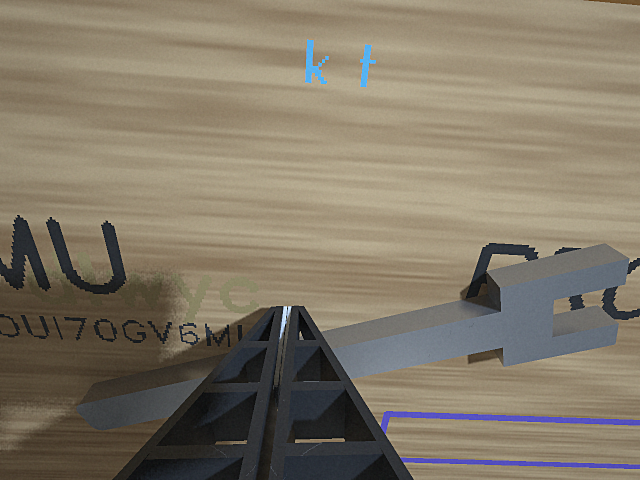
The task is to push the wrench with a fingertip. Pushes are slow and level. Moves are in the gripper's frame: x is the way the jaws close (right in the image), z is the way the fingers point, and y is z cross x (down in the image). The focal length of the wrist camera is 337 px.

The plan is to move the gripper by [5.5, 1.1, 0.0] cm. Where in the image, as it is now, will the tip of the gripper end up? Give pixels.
[456, 339]

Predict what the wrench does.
It slides, and turns clockwise by about 10° (seen from above).
